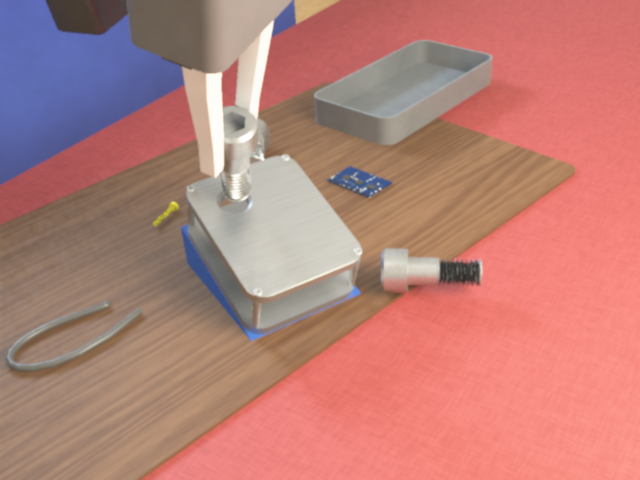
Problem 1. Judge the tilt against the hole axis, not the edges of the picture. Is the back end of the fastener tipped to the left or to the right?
left
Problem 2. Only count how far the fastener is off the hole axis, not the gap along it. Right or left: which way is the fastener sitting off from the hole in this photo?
right
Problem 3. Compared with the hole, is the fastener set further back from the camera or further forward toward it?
Further back
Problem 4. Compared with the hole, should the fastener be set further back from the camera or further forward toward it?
Further forward
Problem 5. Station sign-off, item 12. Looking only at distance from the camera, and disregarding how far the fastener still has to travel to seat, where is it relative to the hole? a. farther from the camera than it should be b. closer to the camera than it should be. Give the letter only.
a
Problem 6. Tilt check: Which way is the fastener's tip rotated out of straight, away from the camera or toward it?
The tip is rotated 5.9° away from the camera.
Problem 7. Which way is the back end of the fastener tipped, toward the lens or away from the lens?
Toward the lens
